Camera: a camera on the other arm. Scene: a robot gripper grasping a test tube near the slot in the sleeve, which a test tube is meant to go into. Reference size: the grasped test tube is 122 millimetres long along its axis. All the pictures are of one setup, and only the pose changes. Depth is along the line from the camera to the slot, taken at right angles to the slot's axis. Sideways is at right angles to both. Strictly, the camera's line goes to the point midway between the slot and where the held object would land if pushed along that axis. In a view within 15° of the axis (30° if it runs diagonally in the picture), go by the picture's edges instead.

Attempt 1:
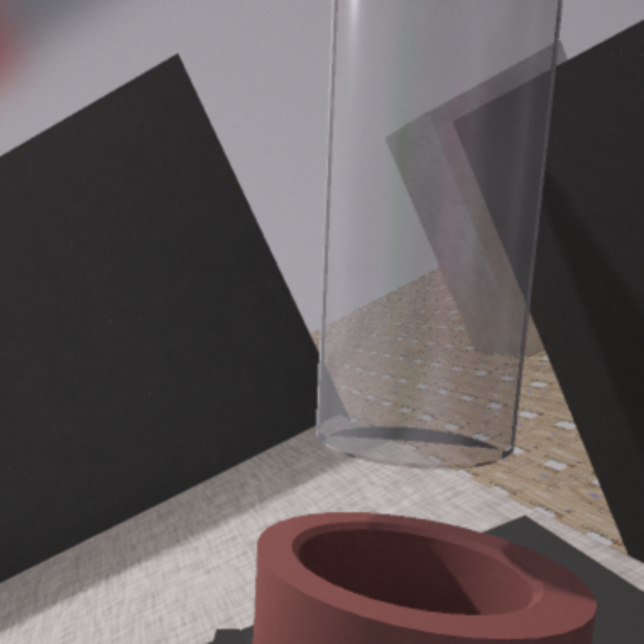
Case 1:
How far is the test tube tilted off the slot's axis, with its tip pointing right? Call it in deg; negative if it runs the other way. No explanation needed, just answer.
0
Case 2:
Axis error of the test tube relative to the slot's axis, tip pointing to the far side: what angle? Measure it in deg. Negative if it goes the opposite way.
4
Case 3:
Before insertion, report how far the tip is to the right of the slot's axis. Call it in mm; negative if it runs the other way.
-0.9
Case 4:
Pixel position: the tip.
x=408, y=445
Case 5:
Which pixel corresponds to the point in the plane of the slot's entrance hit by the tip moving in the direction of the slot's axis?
x=401, y=527
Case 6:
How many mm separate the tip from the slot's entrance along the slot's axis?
12.2 mm

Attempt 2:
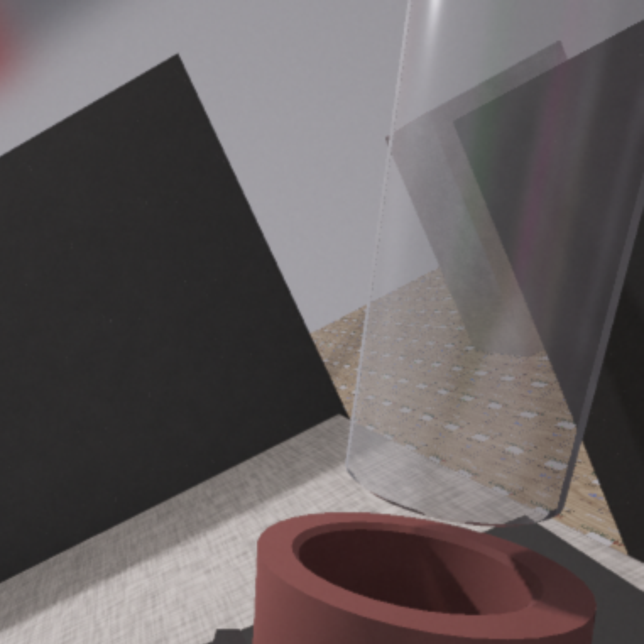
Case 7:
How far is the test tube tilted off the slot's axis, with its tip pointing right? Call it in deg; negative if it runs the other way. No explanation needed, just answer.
-4
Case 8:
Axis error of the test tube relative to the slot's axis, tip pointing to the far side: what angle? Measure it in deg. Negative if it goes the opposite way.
7
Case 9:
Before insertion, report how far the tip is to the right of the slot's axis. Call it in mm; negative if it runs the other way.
3.5
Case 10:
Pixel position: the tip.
x=445, y=485
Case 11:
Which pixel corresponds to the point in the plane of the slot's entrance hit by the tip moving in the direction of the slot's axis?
x=439, y=546
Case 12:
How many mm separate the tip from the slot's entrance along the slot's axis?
8.4 mm

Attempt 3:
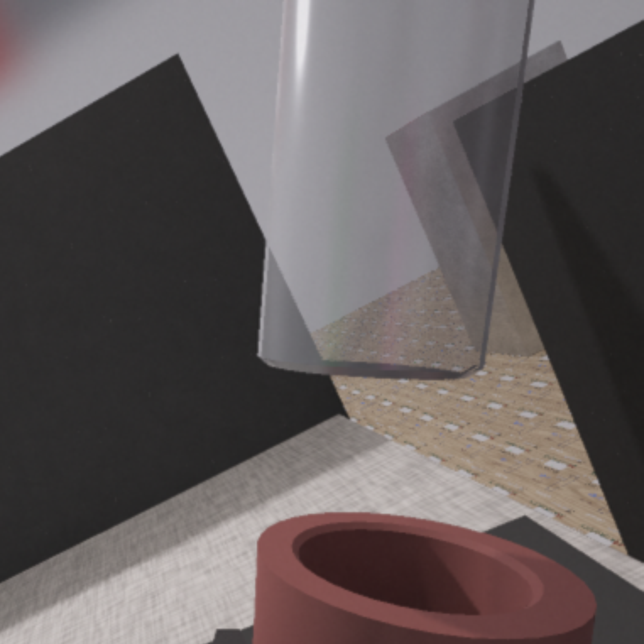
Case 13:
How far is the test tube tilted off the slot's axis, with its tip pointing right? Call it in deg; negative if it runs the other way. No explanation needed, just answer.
-2
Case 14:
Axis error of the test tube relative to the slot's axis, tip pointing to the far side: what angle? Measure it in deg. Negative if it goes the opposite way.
0
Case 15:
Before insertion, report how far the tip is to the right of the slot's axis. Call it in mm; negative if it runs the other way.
-6.5
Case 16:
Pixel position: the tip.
x=362, y=368
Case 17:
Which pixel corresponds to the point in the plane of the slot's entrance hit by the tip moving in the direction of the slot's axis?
x=349, y=557
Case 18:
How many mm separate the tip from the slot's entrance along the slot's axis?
24.0 mm

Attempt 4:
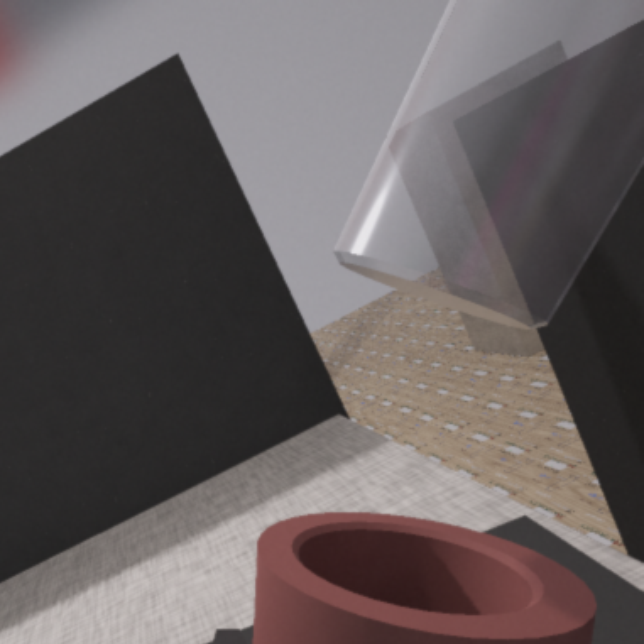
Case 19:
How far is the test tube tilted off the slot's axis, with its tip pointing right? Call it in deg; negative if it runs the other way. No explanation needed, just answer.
-22
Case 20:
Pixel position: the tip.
x=428, y=294
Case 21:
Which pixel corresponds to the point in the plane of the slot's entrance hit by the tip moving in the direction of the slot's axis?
x=407, y=553
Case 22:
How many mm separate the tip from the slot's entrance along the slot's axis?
32.8 mm

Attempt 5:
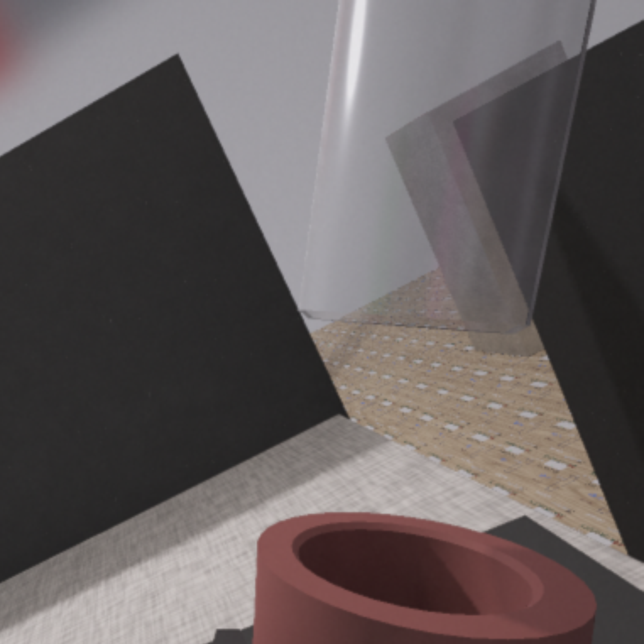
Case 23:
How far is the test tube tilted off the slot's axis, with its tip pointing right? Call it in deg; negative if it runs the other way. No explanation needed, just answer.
-5
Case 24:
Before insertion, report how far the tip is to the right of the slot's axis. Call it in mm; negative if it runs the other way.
-2.3
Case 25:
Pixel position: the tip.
x=404, y=325
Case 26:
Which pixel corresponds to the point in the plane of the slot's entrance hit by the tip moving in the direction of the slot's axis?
x=386, y=555
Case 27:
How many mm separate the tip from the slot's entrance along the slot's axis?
29.1 mm

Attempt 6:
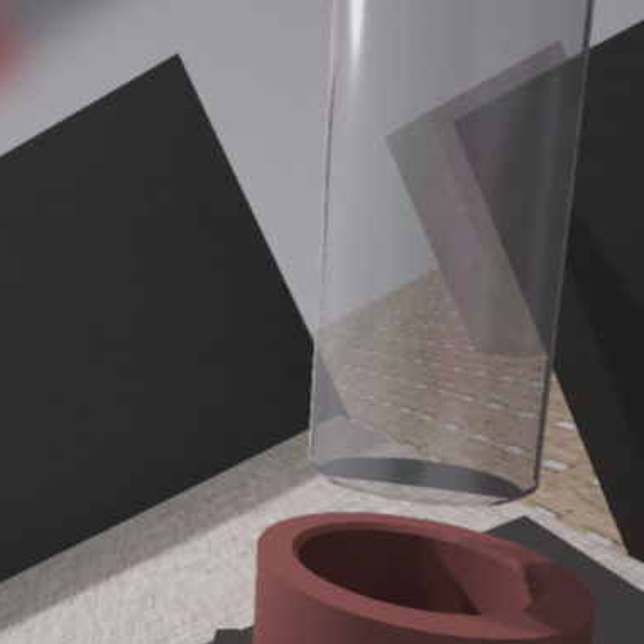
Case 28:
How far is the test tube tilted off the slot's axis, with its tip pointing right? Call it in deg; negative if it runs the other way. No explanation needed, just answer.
0
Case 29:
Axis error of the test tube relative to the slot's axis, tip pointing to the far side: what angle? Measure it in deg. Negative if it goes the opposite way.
0
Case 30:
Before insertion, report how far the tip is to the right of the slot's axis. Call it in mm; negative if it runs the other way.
0.0
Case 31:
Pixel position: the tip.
x=413, y=477
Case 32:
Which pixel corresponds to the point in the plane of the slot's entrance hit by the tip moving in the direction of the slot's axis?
x=406, y=559
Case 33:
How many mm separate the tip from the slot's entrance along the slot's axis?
10.6 mm

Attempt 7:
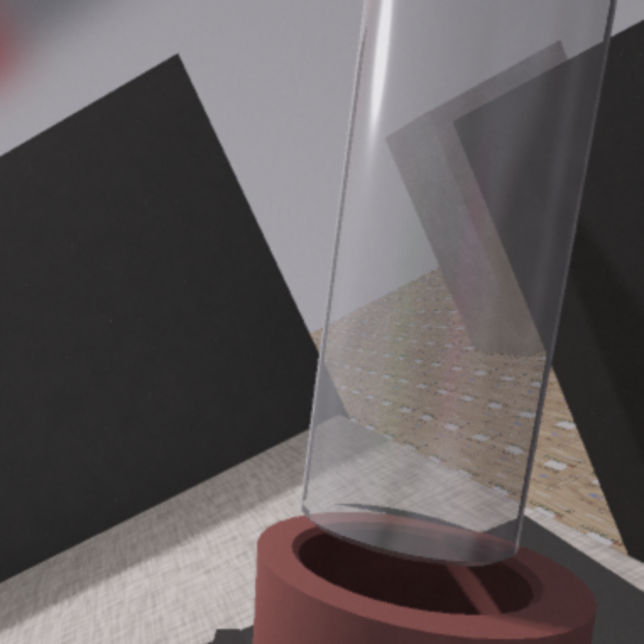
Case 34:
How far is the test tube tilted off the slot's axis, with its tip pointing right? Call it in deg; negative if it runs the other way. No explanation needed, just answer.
-3
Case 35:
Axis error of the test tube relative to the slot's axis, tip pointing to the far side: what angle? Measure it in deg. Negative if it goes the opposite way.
-3
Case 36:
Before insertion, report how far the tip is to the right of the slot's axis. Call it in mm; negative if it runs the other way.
-1.0
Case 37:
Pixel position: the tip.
x=399, y=530
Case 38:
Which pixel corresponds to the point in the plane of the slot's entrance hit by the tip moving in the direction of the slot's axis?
x=397, y=553
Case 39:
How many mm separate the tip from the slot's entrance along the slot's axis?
3.1 mm

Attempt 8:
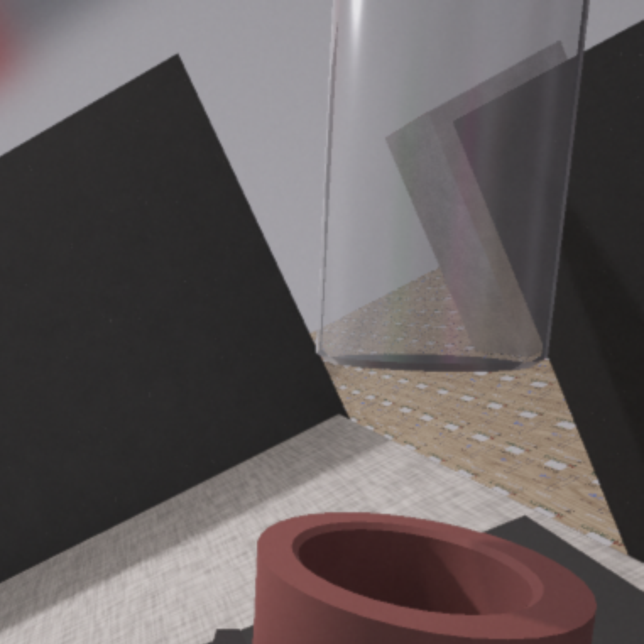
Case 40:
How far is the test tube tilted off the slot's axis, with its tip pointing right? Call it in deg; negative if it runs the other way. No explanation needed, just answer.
0
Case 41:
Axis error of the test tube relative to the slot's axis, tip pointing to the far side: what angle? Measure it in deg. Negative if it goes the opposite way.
2
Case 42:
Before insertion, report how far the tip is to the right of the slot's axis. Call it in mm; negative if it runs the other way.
-0.2
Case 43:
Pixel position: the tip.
x=421, y=361
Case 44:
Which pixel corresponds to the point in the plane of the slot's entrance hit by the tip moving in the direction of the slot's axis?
x=405, y=552
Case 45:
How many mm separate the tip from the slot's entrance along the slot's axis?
24.8 mm
